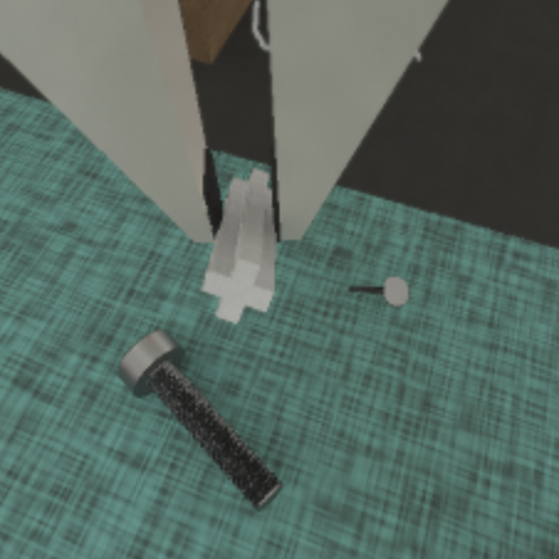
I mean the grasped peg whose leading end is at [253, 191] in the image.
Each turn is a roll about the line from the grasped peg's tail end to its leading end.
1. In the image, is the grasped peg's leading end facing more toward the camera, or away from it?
Away
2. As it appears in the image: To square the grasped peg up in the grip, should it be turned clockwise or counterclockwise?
Counterclockwise
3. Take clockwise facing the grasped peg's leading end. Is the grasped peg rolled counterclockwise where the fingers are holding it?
Yes
